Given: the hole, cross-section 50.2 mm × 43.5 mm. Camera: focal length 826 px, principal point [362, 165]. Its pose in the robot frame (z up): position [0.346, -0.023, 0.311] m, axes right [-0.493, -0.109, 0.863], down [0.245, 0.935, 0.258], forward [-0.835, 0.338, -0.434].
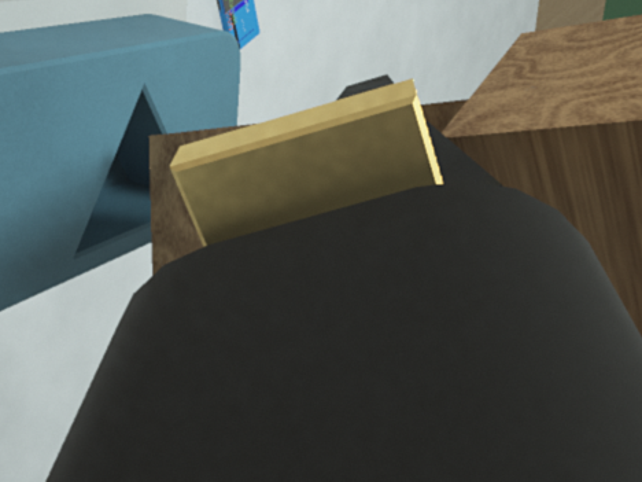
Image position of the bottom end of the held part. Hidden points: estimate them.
[181, 211]
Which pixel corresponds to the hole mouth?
[142, 183]
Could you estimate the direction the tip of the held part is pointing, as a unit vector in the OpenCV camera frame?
[-0.86, 0.07, 0.51]
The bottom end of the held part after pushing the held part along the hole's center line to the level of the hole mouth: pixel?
[123, 190]
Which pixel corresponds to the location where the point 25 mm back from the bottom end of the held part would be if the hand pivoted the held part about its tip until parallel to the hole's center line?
[254, 238]
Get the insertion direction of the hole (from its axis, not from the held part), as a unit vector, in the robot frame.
[0.00, 0.00, -1.00]
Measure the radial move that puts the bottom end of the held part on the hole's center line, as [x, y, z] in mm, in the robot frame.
[-7.6, -0.1, 0.0]
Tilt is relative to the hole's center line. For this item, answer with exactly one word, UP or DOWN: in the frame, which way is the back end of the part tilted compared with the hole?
UP
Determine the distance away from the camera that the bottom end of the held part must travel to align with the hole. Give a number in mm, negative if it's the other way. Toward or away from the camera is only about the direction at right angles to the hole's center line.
7
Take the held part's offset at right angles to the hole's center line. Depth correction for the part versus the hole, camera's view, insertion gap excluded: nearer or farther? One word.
farther
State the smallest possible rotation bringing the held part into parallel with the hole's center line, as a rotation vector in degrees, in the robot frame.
[-19, 1, 0]
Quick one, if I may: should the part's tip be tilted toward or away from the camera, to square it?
Toward
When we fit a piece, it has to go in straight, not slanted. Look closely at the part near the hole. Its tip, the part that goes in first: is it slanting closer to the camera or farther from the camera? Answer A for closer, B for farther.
B
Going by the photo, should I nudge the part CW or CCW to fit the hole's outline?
Nudge it 14° CW.
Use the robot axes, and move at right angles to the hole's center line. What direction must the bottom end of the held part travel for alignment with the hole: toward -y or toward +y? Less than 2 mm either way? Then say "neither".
neither
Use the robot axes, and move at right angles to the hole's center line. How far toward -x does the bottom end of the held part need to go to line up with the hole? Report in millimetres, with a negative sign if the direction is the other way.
8
